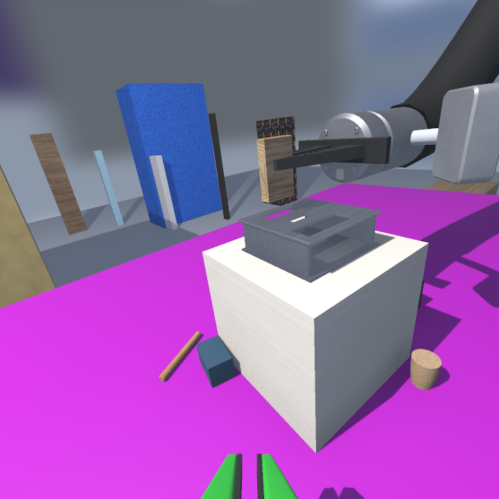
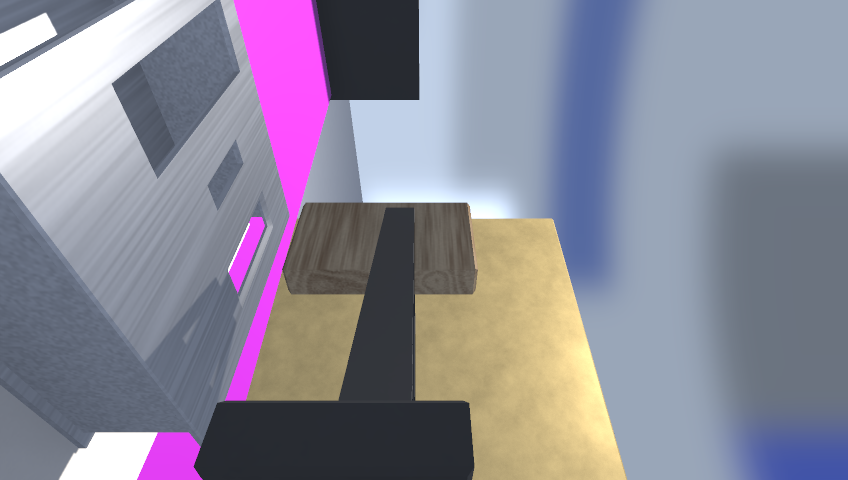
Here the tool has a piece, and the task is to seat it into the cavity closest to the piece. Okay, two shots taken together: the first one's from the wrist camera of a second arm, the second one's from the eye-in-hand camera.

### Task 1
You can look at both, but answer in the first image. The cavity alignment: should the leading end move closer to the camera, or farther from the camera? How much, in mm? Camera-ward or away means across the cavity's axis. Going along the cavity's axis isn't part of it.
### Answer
0 mm
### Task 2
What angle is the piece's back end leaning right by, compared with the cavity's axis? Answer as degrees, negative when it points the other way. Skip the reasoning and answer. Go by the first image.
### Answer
0
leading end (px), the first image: (278, 199)
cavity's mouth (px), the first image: (279, 212)
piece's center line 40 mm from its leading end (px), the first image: (275, 149)
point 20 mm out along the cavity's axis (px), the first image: (277, 189)
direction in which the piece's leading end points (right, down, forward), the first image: [0.11, 0.91, 0.40]
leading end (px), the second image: (296, 245)
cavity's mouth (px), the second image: (252, 245)
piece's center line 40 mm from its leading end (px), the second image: (439, 245)
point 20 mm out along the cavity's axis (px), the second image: (324, 245)
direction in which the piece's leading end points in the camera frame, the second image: [-1.00, 0.00, 0.00]
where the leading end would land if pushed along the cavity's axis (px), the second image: (252, 245)
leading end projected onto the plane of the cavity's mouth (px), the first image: (279, 212)
